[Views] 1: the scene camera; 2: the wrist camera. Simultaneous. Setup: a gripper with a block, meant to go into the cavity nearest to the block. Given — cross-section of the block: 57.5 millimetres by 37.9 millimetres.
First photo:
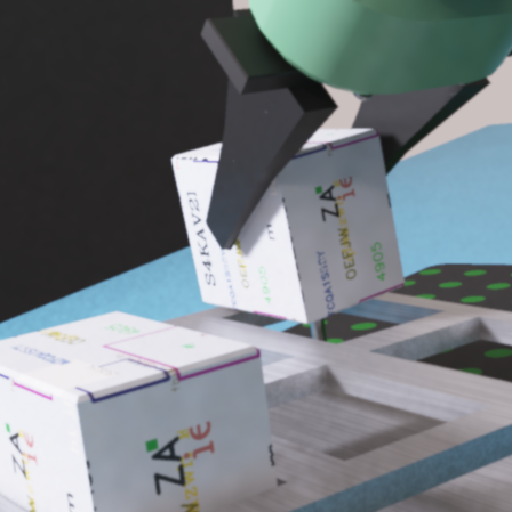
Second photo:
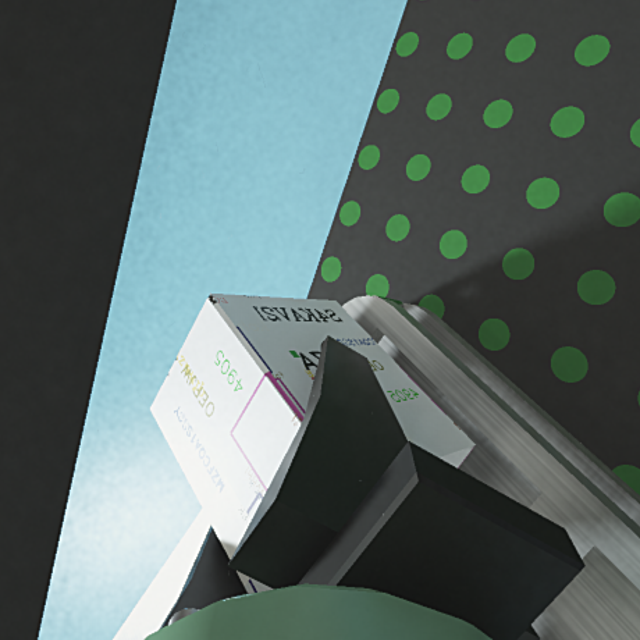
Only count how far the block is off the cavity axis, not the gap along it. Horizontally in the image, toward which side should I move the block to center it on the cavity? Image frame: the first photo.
The right.
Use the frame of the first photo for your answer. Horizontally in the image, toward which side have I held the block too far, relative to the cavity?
The left.
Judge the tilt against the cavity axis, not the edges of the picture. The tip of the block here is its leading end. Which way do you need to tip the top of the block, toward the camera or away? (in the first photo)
away
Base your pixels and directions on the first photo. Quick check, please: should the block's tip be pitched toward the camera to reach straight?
Yes
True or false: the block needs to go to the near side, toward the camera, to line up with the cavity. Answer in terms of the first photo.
True
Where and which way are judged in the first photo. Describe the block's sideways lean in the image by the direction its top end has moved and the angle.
Left, 4°
